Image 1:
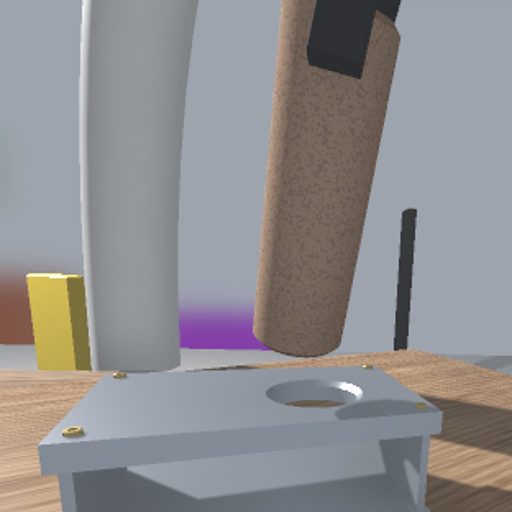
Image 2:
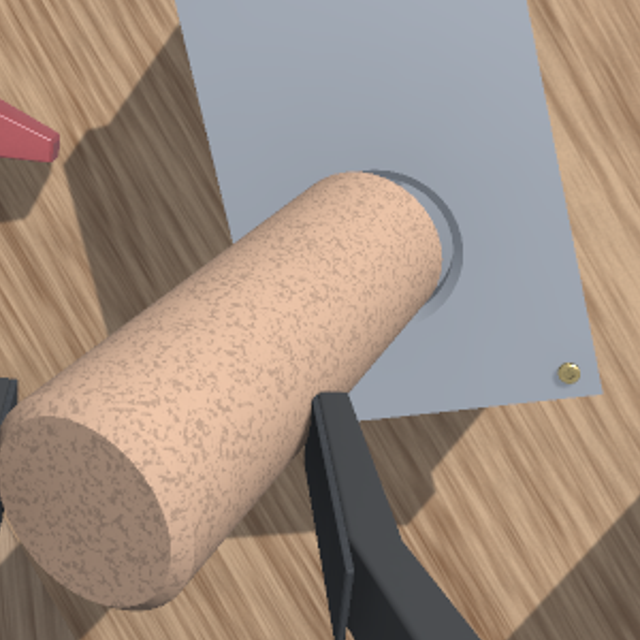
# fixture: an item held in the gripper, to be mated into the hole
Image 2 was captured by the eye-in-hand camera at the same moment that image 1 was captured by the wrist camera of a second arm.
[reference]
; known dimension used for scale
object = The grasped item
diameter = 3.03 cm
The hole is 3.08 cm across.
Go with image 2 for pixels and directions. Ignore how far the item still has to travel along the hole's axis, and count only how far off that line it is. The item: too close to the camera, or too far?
Too close
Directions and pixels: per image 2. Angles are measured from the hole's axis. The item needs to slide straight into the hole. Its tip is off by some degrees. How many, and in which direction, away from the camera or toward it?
12 degrees, toward the camera.
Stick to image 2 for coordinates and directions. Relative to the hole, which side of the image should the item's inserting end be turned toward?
Left
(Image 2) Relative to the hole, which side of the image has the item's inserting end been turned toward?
Right
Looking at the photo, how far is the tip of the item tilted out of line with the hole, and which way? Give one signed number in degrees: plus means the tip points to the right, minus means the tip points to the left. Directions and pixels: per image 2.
13°
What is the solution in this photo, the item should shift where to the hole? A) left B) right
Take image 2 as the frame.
B
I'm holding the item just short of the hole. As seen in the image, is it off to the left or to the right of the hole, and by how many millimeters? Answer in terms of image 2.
To the left, 2.2 mm
